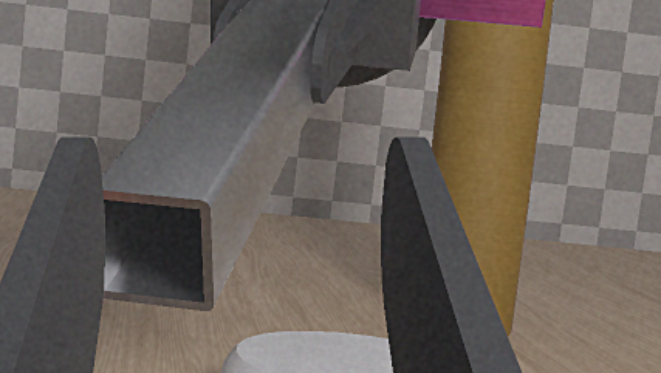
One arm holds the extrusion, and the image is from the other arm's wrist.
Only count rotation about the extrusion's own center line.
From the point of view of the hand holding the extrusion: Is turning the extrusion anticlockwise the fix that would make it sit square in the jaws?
yes

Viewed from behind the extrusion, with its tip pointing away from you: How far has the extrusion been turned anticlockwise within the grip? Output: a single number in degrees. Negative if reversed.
-1.8

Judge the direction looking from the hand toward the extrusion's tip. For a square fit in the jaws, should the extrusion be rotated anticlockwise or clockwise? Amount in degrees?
1.8 degrees anticlockwise
